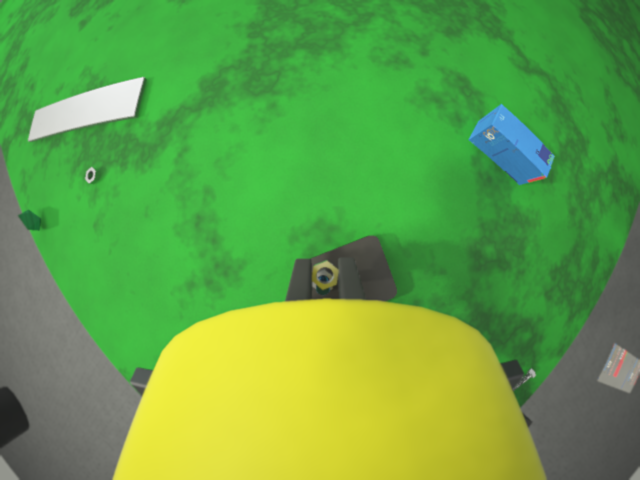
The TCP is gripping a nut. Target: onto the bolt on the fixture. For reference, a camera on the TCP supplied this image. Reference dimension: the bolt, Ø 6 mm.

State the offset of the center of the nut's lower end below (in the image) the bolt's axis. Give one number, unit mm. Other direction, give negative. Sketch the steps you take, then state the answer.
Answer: Leading end at (325, 273), bolt at (322, 288)
Gap along the axis ≈ 3.2 mm
Pushed straight on, it lands at (325, 272)
Its miss has a component of 15.9 px toward the top of the picture
Scale that way ≈ 2.42 px/mm
Offset = 15.9 / 2.42 = 6.6 mm
Final answer: -6.6
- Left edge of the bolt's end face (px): (315, 288)
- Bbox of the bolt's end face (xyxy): [315, 281, 329, 295]
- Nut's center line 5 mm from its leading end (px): (325, 275)
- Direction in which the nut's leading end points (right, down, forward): [0.02, -0.01, 1.00]
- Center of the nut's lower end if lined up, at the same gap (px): (322, 289)
